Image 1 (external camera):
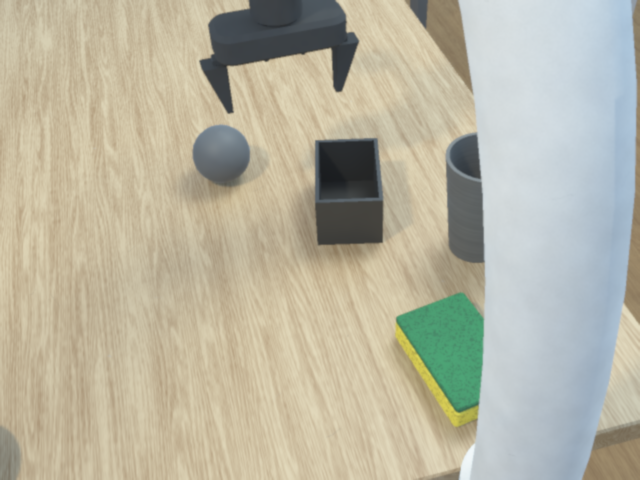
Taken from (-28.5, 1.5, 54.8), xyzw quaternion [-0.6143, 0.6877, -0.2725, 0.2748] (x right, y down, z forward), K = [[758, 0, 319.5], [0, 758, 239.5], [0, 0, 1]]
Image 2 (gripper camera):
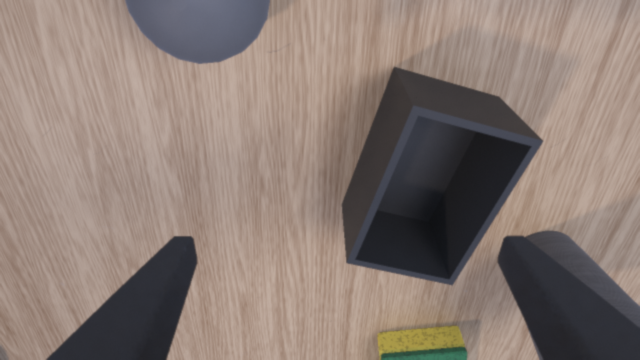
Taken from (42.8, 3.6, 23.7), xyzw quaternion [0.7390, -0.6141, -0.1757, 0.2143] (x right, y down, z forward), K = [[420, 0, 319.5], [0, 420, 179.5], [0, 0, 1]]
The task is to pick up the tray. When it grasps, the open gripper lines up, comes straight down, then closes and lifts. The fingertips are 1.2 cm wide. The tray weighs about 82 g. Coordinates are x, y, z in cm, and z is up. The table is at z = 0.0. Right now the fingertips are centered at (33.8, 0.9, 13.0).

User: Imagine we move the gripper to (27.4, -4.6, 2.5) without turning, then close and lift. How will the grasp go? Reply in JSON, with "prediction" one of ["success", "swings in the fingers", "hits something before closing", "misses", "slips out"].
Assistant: {"prediction": "success"}

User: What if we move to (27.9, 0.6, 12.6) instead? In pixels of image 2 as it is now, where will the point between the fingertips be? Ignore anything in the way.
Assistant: (323, 347)

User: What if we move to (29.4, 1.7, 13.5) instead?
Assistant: (303, 339)

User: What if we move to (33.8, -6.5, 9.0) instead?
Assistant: (508, 208)
